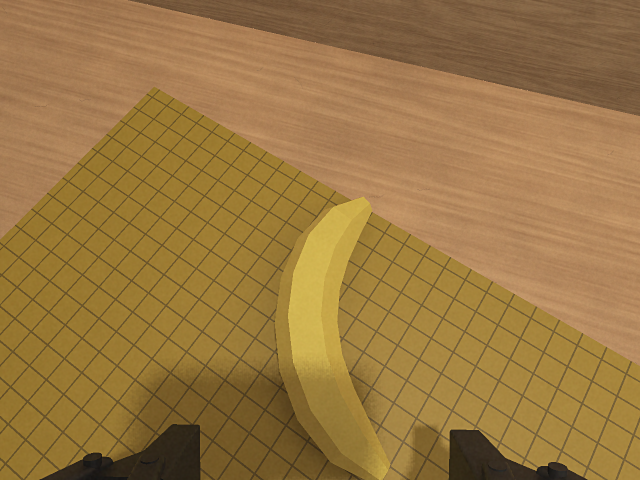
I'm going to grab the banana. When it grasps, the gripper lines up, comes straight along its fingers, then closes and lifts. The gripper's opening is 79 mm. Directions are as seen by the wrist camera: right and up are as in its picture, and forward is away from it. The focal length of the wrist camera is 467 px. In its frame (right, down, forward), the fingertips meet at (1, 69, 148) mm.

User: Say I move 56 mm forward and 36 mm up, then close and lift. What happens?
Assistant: It's held firmly, and lifts cleanly.

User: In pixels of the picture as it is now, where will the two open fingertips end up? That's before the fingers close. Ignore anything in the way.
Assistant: (231, 314) and (412, 316)
